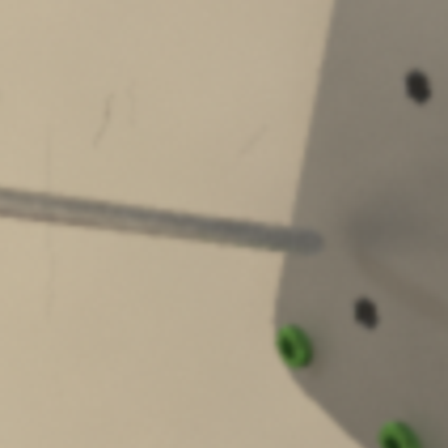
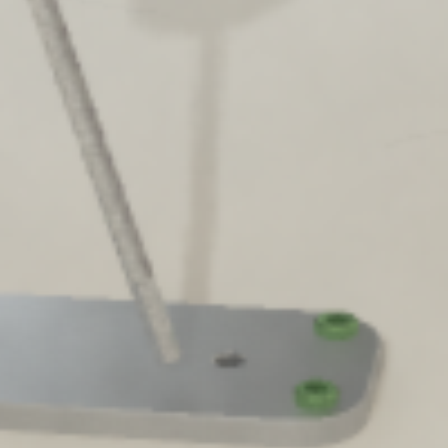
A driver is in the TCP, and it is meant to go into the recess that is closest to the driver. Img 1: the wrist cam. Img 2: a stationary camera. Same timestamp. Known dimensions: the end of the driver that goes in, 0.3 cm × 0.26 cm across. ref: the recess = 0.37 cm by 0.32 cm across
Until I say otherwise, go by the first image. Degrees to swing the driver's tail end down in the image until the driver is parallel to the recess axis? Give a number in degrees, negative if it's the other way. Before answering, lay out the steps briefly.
Tip at (314, 242)
30 mm back along its center line: (116, 216)
If it were straight, that would be at (83, 285)
The difference has a component of 58.4 px up in the image
At about 9.52 px/mm, that's 58.4 / 9.52 = 6.1 mm
Its tail end leans asin(6.1 / 30) = 12° that way, so its tip points down in the image
Answer: 12
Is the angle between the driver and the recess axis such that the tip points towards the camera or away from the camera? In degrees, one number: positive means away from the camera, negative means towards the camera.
15
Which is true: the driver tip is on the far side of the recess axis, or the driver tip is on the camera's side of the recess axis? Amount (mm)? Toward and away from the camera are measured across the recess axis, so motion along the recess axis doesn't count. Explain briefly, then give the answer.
The first image: tip at (314, 242), recess at (365, 313)
The second image: tip at (169, 360), recess at (229, 359)
Let g be the gap along the axis, d the offset away from the first image's camera, and s the offset downward in the first image
s ≈ -8.6 mm
In the first image it looks 2.8 mm out along the axis: 0.8 g + 0.6 d + 0.02 s = 2.8
In the second image it looks 0.0 mm out along the axis: 0.9 g - 0.36 d + 0.23 s = 0.0
Solving: g = 2.7 mm, d = 1.3 mm
Answer: far side, 1.3 mm
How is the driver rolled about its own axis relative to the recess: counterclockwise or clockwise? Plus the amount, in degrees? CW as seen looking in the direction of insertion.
Can't tell exactly from this view: somewhere between 30° clockwise and 26° counterclockwise. A closer look or another angle would help.
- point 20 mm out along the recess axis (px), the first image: (212, 344)
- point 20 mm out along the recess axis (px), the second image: (228, 193)
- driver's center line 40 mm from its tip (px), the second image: (48, 19)
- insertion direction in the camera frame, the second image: [0.01, 0.87, 0.50]
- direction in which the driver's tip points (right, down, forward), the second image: [0.32, 0.87, 0.37]
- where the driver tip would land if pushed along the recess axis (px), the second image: (169, 382)
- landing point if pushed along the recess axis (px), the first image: (334, 239)
